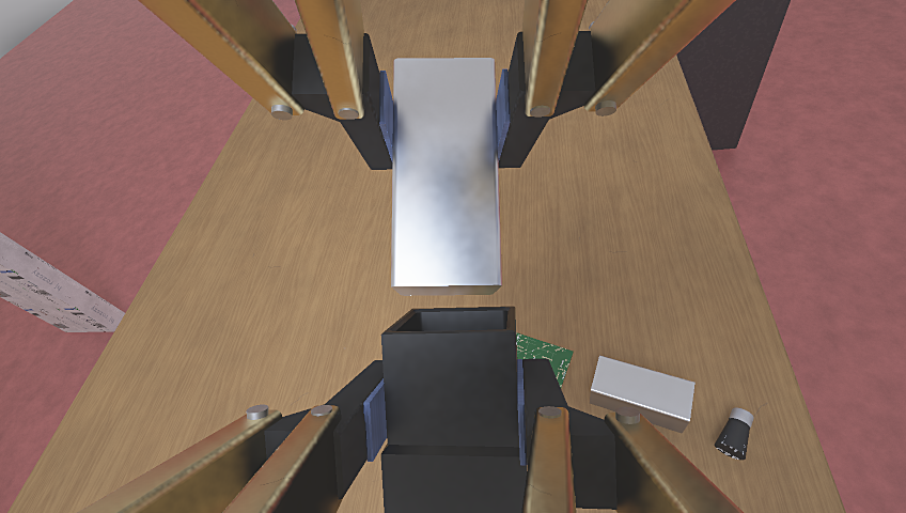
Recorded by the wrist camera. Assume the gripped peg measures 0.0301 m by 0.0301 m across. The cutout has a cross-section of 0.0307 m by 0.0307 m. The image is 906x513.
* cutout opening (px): (455, 317)
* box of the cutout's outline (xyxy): [391, 307, 508, 330]
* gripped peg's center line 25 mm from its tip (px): (446, 210)
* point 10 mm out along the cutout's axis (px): (453, 284)
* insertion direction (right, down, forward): [0.05, 1.00, 0.05]
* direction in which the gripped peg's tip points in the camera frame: [0.01, 0.98, -0.19]
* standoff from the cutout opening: 8.2 mm
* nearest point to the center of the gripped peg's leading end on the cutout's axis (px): (454, 290)
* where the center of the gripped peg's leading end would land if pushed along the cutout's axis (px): (448, 318)
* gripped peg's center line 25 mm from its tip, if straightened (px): (442, 207)

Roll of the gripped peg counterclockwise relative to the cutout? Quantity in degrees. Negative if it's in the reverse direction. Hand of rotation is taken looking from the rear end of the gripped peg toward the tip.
+9

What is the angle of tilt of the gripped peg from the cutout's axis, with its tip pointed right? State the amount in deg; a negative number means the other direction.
-2

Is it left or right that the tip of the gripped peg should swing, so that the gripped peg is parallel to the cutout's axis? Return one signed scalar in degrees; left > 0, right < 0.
-2

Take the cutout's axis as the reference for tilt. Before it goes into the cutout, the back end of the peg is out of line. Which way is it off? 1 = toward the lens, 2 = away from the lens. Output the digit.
2

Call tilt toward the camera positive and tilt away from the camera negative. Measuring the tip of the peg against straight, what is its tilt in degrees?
+14°
